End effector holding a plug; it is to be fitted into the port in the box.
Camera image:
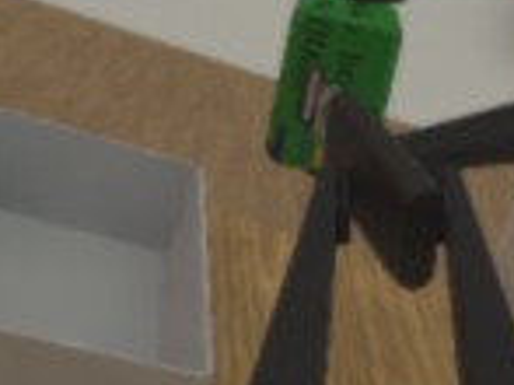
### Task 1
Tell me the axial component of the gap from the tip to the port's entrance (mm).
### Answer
8 mm
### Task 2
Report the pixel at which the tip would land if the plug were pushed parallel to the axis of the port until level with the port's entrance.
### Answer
(327, 102)
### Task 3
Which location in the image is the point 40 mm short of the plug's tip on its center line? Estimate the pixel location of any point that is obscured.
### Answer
(401, 215)
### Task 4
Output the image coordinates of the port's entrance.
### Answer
(310, 96)
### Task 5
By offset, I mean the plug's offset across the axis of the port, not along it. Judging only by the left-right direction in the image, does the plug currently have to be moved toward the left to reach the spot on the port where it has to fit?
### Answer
Yes
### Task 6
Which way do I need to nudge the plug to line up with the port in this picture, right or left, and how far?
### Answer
Left, 4 mm
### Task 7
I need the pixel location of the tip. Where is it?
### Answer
(325, 115)
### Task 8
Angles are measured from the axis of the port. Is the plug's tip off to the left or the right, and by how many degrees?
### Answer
The left, 22°
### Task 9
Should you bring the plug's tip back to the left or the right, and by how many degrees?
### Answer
The right, 22°
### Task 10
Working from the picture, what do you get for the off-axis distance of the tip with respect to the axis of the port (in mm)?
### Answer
4 mm
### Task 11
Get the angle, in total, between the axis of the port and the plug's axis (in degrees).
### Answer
22°
